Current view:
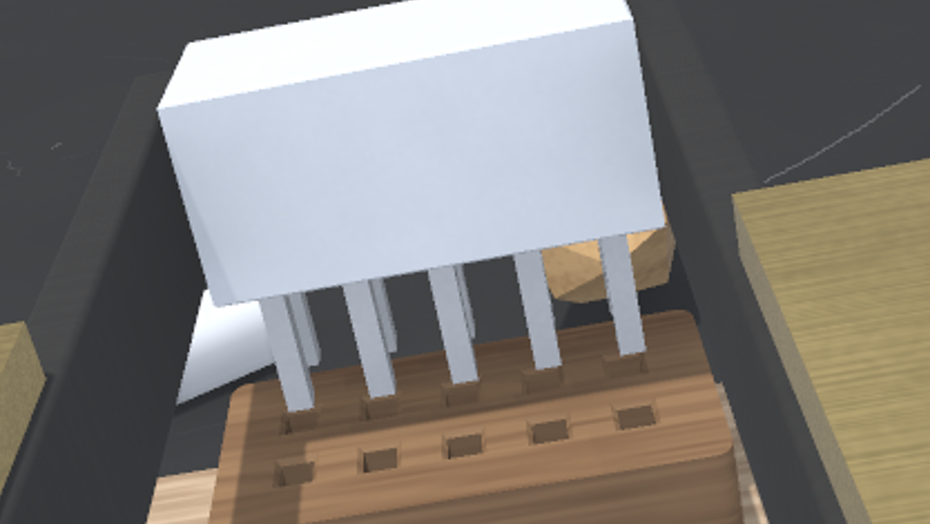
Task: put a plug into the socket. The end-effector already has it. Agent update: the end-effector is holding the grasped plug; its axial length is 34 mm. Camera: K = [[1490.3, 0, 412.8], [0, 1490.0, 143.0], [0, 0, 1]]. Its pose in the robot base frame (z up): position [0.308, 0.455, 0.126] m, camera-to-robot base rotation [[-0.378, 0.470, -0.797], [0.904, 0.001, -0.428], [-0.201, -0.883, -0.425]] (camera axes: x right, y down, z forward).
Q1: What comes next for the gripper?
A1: Tilt the plug's upper end 3° towards the camera, pivoting on its bottom. Move the plug 1.5 mm left and 6.2 mm towards the camera. Then slide it straight in.
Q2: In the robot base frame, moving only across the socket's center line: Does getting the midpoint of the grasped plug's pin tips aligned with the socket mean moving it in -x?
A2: no
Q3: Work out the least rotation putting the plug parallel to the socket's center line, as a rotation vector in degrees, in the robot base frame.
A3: [-1, 3, 0]
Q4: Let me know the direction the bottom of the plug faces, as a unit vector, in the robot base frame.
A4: [0.06, 0.02, -1.00]
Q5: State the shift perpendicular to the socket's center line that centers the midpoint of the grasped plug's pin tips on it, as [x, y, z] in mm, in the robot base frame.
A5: [6.2, 1.6, 0.0]
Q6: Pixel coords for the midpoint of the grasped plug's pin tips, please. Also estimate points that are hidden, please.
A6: [464, 353]
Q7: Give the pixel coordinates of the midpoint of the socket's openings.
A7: [462, 416]
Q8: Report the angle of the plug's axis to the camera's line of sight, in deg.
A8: 60
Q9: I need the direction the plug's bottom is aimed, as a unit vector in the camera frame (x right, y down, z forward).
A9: [0.20, 0.91, 0.37]
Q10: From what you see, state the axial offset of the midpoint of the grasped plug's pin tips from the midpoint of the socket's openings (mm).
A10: 2.7
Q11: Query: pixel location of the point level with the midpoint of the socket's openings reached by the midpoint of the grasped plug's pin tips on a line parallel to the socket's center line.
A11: [469, 376]
